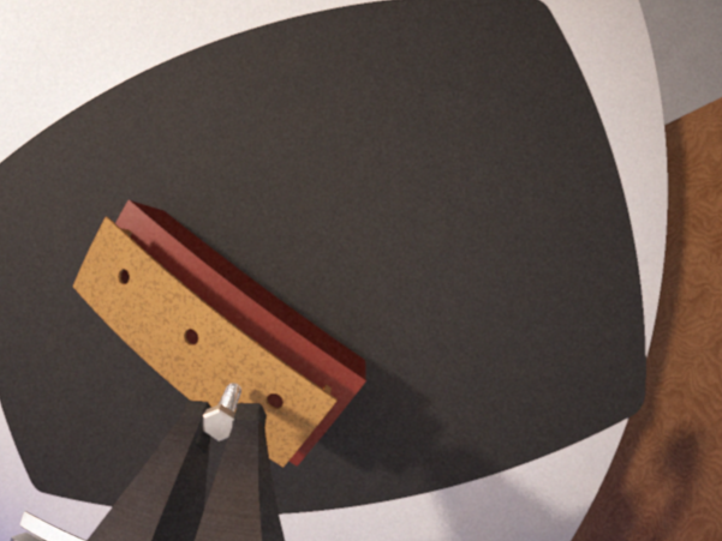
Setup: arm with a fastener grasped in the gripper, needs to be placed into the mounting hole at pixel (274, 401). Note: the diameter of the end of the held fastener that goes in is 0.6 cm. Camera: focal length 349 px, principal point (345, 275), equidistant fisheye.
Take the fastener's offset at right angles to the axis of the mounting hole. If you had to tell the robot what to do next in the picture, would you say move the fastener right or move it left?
I'd say move it right.
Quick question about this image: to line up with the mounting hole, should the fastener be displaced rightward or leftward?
It should be displaced rightward.
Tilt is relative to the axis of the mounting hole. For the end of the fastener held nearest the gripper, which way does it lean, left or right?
right
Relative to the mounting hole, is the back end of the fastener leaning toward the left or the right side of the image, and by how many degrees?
Toward the right side, 12 degrees
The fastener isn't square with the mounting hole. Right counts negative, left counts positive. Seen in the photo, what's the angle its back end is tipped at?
-12°
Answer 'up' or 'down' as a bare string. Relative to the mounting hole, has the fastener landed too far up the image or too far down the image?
up
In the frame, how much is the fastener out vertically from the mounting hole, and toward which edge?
6.0 mm, toward the top edge
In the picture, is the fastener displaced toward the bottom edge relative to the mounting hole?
No
